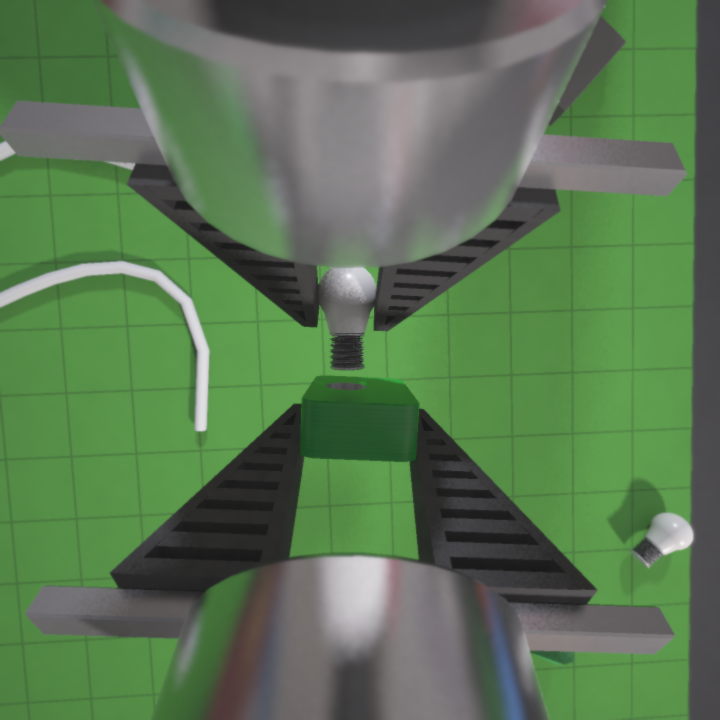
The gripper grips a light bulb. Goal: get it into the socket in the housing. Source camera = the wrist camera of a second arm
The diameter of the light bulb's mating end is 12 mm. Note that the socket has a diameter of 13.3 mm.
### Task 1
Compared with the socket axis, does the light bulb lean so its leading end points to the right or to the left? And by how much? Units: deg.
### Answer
3° right

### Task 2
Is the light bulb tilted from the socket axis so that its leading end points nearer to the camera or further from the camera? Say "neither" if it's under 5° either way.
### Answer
neither

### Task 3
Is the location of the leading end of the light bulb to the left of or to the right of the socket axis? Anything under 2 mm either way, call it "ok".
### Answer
ok

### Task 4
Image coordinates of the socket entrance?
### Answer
[346, 386]

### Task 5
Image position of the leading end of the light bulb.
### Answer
[347, 368]

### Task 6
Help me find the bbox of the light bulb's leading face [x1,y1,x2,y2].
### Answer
[330, 365, 364, 370]

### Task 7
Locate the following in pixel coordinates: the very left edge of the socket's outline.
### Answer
[325, 385]

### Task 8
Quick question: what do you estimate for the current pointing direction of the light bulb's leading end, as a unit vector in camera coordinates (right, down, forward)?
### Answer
[0.00, 0.99, 0.12]

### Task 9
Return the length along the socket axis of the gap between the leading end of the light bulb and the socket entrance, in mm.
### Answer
5.8

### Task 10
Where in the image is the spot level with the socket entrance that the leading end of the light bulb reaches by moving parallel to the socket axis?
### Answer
[346, 385]

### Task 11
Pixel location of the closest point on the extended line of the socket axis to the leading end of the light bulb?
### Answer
[346, 368]
